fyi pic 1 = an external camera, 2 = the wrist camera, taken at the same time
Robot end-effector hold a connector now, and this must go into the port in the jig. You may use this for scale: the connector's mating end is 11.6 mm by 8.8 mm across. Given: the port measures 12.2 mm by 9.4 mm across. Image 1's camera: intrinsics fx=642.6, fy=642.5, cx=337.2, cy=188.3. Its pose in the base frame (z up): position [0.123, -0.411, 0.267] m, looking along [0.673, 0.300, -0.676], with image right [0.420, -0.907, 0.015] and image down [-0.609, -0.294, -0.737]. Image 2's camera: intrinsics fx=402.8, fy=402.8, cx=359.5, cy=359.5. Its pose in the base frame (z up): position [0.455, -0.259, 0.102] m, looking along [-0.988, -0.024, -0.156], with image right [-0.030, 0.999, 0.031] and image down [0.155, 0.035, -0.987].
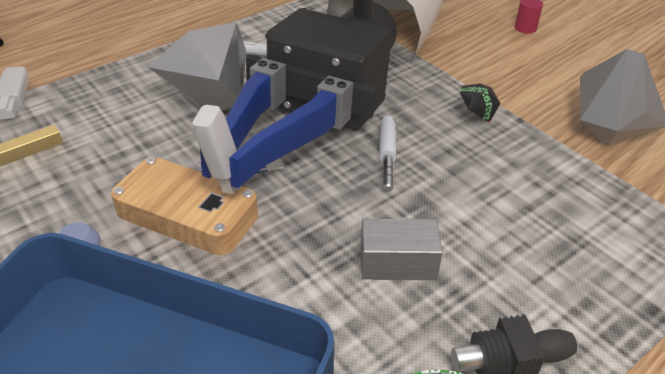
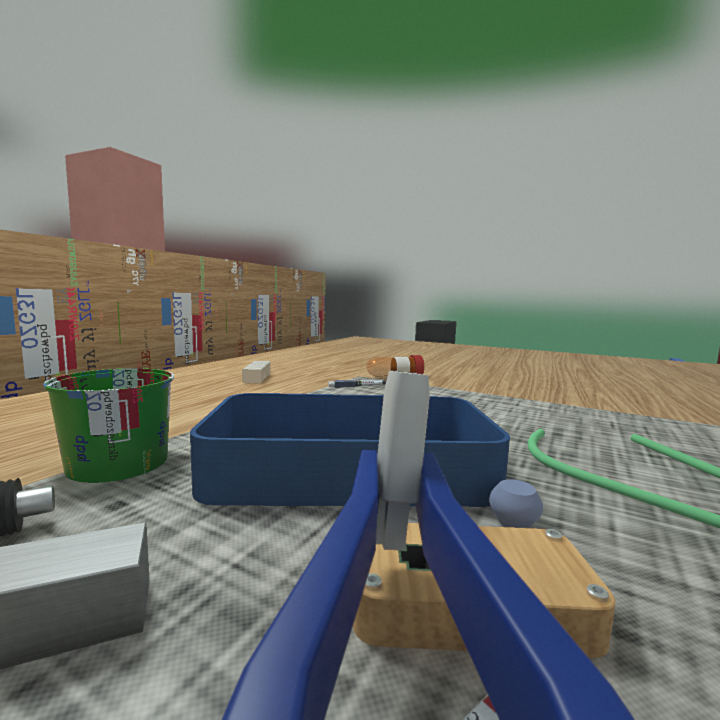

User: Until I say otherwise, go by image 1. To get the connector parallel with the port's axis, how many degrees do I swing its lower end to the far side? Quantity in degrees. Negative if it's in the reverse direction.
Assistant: -5
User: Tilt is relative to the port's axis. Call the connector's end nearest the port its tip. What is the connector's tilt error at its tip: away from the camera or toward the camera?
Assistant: The tip is off by 5° away from the camera.
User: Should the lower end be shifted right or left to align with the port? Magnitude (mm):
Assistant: 13.0 mm left
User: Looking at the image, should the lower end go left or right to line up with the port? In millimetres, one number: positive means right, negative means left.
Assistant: -13.0
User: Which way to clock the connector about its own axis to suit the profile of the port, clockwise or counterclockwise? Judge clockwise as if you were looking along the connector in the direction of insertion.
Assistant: clockwise
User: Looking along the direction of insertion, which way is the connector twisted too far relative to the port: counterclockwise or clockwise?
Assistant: counterclockwise
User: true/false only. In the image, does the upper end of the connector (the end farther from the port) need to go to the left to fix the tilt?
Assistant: false
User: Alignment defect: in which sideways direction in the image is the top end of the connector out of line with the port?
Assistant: Left
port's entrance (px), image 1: (211, 202)
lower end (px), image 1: (232, 185)
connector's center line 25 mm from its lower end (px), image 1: (220, 154)
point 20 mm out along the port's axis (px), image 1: (206, 175)
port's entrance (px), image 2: (418, 556)
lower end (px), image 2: (390, 541)
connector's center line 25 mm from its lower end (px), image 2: (398, 462)
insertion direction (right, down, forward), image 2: [-0.03, 0.99, 0.16]
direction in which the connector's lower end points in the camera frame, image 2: [-0.11, 0.99, -0.01]
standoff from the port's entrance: 10.2 mm
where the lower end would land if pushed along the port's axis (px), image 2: (389, 571)
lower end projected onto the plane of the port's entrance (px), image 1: (234, 198)
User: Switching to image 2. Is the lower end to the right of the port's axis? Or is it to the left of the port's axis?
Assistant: left
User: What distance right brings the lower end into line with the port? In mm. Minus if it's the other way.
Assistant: 9.3
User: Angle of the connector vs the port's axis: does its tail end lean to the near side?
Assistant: no
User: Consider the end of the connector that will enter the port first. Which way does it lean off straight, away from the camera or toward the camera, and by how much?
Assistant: Toward the camera, 10°
